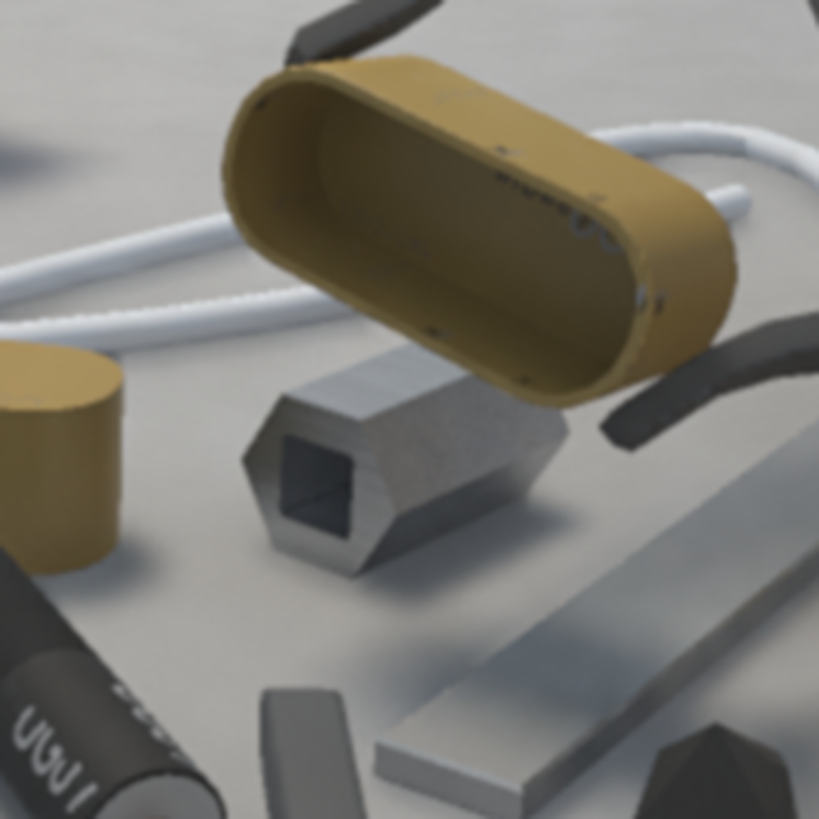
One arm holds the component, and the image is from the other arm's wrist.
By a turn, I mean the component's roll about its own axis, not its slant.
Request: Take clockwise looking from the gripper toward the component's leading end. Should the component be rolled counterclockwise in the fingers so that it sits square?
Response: Yes
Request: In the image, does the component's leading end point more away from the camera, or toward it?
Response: Toward
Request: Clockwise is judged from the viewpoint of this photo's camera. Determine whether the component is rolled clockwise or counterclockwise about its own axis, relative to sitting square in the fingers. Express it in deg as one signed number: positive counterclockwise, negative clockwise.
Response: +22
